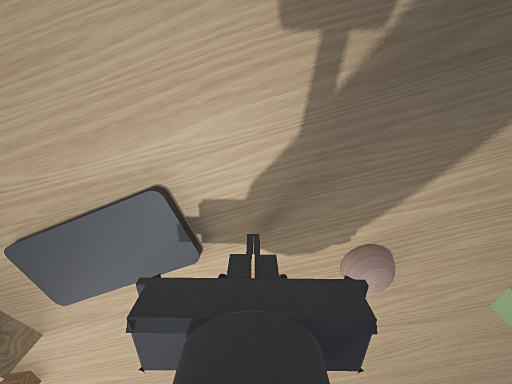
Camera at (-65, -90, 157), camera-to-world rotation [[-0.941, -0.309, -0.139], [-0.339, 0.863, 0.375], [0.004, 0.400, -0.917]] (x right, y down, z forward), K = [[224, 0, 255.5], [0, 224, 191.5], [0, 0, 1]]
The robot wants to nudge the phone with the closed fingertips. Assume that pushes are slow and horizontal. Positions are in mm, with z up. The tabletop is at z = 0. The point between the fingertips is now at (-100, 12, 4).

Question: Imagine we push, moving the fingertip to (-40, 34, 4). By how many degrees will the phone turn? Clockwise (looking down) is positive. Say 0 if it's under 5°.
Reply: 0

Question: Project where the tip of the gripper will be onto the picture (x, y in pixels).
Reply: (174, 239)

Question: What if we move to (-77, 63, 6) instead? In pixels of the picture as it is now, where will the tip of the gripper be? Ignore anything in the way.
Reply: (208, 277)
